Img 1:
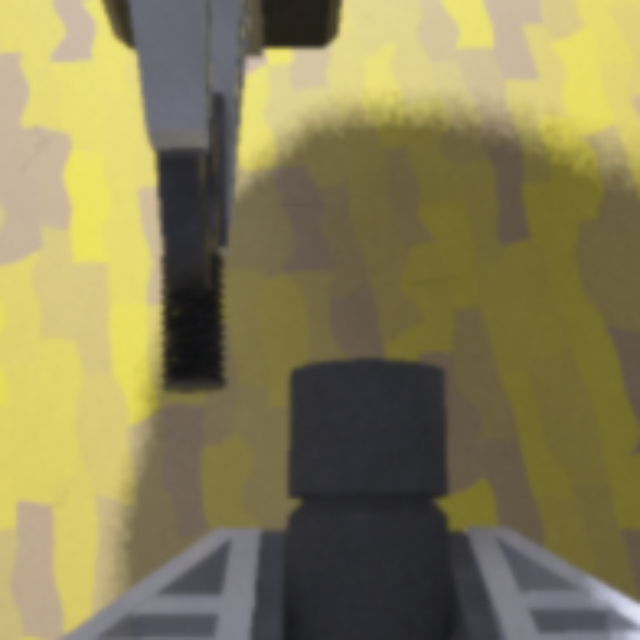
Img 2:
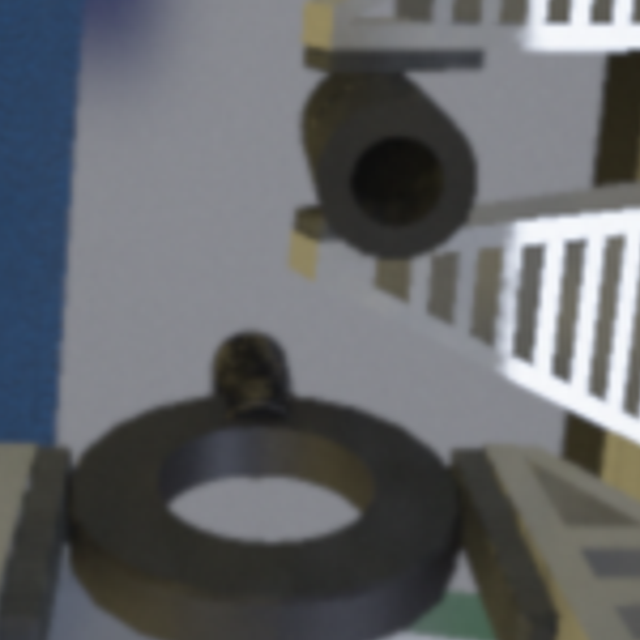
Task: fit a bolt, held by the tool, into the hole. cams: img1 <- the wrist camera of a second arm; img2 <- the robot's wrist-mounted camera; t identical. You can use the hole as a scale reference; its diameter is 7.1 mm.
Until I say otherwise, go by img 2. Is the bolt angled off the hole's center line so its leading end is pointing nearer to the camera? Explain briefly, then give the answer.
If it were straight, the bolt would be seen about 22° from end-on
It's seen about 25° from end-on
Its rear end leans 25 - 22 = 3° further from the camera, so its leading end points nearer to the camera
So: yes
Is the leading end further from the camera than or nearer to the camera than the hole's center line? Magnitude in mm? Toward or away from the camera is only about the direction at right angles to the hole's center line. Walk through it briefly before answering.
Img 2: leading end at x=249, y=364, hole at x=397, y=181
Img 1: leading end at x=194, y=388, hole at x=367, y=374
Let g be the gap along the axis, d the offset away from img 2's camera, and s the offset to the right in img 2
s ≈ -14.1 mm
In img 2 it looks 6.5 mm out along the axis: 0.26 g + 0.92 d + 0.29 s = 6.5
In img 1 it looks -1.3 mm out along the axis: 0.98 g + 0.07 d + 0.17 s = -1.3
Solving: g = 0.3 mm, d = 11.4 mm
So: 11.4 mm further
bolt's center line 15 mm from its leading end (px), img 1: x=191, y=227
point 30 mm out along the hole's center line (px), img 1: x=367, y=38
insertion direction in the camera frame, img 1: [0.01, 0.96, -0.28]
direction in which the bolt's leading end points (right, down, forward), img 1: [0.06, 0.97, -0.23]
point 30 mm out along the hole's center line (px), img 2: x=474, y=315
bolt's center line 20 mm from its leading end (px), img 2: x=264, y=505
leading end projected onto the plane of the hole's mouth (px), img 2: x=249, y=361
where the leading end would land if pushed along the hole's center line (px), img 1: x=193, y=394
